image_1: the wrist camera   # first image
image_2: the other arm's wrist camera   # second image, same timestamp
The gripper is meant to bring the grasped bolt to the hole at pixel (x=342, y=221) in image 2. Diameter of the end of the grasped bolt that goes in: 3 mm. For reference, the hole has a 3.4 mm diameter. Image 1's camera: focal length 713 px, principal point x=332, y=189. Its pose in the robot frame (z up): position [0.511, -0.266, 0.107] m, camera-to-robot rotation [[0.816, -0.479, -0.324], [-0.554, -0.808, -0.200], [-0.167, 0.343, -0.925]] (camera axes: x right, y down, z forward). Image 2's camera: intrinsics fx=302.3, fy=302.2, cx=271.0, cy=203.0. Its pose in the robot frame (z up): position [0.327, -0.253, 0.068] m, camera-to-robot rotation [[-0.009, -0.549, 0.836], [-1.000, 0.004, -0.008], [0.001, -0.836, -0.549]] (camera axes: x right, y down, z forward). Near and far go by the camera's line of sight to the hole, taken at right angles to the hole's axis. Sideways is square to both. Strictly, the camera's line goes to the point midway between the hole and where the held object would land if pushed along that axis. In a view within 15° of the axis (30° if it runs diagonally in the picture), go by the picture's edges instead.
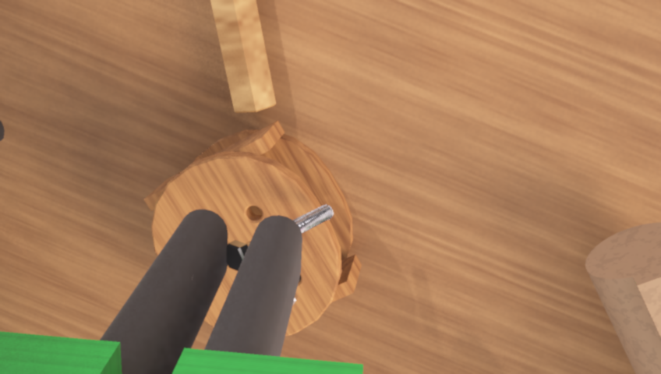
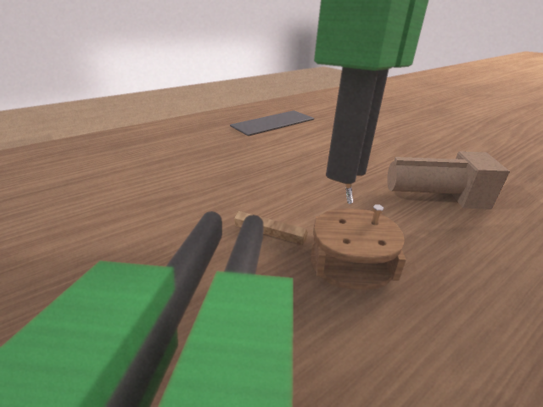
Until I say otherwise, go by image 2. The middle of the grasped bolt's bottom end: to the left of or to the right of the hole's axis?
Right
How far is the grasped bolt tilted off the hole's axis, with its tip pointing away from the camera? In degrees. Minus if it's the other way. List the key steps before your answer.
If it were straight, the grasped bolt would be seen about 58° from end-on
It's seen about 33° from end-on
Its back end leans 58 - 33 = 25° nearer to the camera, so its tip points further from the camera
Answer: 25
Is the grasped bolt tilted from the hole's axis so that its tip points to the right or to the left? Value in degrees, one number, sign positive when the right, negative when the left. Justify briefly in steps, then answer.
Tip at x=349, y=201
10 mm back along its center line: x=349, y=191
If it were straight, that would be at x=352, y=185
The difference has a component of 2.7 px to the left
At about 2.0 px/mm, that's 2.7 / 2.0 = 1.4 mm
Its back end leans asin(1.4 / 10) = 8° that way, so its tip points to the right
Answer: 8
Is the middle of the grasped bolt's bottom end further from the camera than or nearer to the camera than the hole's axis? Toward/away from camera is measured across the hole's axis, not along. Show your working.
Image 2: tip at x=349, y=201, hole at x=342, y=221
Image 1: tip at x=327, y=211, hole at x=253, y=213
Let g be the gap along the axis, d the offset away from image 2's camera, and s the offset to the right in image 2
s ≈ 2.1 mm
In image 2 it looks 11.0 mm out along the axis: 0.81 g + 0.58 d = 11.0
In image 1 it looks -8.7 mm out along the axis: 0.46 g - 0.7 d + 0.55 s = -8.7
Solving: g = 2.4 mm, d = 15.6 mm
Answer: Further
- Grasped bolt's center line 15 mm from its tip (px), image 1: x=277, y=236
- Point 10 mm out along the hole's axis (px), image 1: x=239, y=233
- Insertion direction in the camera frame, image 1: [0.17, -0.34, 0.92]
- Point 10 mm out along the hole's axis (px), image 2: x=345, y=204
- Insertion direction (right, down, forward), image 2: [0.00, 0.84, 0.55]
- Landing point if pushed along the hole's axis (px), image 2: x=349, y=205
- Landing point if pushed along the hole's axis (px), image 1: x=329, y=207
